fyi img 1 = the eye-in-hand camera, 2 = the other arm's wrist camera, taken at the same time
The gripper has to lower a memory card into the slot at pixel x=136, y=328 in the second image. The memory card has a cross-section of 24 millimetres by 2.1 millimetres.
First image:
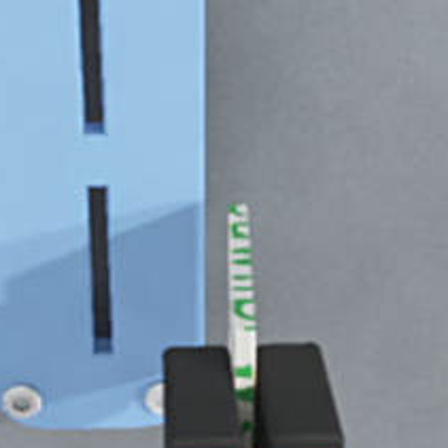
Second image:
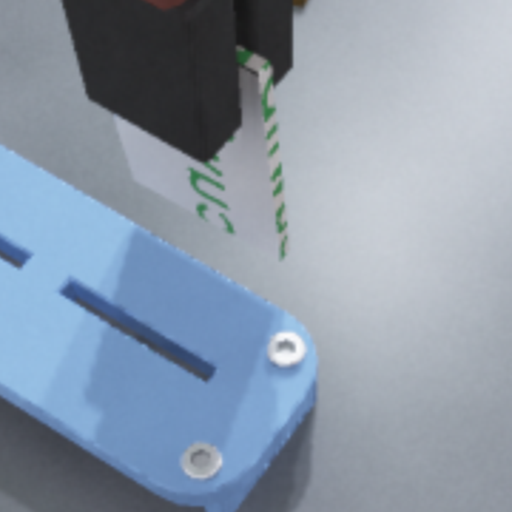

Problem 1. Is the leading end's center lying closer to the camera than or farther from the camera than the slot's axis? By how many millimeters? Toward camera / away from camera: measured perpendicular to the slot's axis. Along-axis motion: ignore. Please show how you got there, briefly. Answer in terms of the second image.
The second image: leading end at (210, 215), slot at (136, 328)
The first image: leading end at (237, 290), slot at (99, 274)
Let g be the gap along the axis, d the offset away from the second image's camera, and s the offset to the right in the second image
s ≈ 13.1 mm
In the second image it looks 11.5 mm out along the axis: 0.55 g + 0.83 d - 0.07 s = 11.5
In the first image it looks 0.9 mm out along the axis: 0.46 g - 0.71 d + 0.54 s = 0.9
Solving: g = 4.8 mm, d = 11.8 mm
=> Farther, 11.8 mm

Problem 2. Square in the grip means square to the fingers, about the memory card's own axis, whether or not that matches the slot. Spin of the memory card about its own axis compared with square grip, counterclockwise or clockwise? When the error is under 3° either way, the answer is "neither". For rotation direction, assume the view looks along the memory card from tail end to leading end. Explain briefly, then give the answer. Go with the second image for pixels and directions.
Across its leading end, its midline runs from (206, 221) to (215, 209)
Square in the fingers, that would run from (206, 221) to (215, 209)
So it's rolled about 0°
=> neither
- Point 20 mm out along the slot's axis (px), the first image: (94, 353)
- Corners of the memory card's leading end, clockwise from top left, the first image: (229, 203), (246, 203), (245, 371), (229, 372)
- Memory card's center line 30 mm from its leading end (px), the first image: (243, 418)
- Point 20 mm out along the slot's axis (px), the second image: (105, 233)
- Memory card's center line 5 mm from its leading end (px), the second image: (205, 190)
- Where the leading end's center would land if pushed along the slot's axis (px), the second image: (214, 237)
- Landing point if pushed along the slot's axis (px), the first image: (235, 273)

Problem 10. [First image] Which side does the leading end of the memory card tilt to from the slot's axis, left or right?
Right

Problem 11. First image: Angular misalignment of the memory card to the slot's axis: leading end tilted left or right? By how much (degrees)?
Right, 2°
